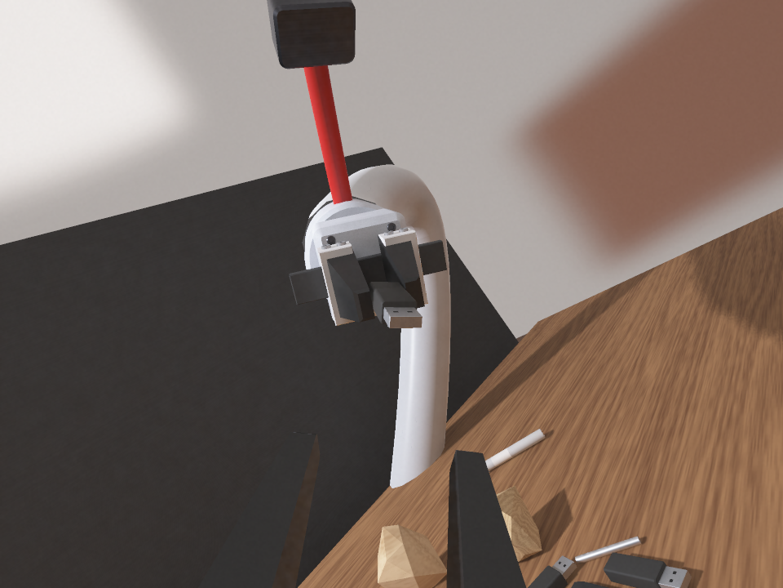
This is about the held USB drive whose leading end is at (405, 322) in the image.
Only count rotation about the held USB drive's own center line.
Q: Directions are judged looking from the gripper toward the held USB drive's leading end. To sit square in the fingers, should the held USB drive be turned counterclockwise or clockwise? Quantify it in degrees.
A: clockwise, 14 degrees
